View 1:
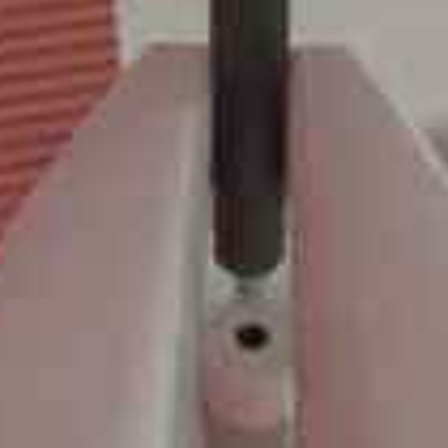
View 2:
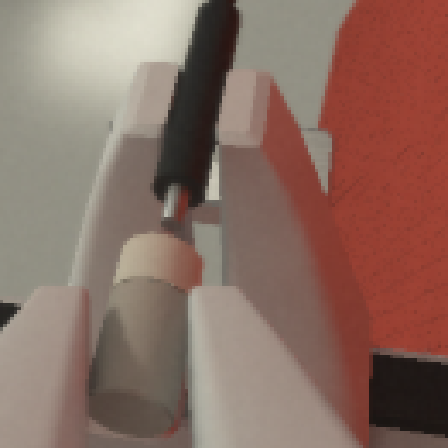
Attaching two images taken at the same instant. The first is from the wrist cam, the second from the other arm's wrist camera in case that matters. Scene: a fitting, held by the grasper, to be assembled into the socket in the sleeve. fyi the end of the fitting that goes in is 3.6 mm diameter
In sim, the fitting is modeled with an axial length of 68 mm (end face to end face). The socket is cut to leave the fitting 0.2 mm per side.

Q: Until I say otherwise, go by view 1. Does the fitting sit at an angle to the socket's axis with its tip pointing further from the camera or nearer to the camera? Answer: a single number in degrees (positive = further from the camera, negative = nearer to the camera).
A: 0

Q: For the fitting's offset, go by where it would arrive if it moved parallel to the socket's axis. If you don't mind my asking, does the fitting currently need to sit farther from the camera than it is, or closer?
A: closer

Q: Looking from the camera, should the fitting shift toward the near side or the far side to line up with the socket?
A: Near side
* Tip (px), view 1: (249, 292)
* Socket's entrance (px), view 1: (252, 336)
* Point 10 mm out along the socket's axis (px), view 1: (253, 270)
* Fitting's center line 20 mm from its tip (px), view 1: (249, 152)
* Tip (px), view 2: (171, 224)
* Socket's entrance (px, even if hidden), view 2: (162, 259)
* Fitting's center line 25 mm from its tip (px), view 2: (198, 105)
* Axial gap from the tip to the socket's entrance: 5 mm
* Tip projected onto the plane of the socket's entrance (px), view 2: (164, 254)
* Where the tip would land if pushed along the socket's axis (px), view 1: (248, 327)

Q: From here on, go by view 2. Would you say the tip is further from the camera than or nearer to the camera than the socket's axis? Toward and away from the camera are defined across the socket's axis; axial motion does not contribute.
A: Nearer

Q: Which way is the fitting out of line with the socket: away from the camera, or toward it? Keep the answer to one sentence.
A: It is out of line toward the camera.
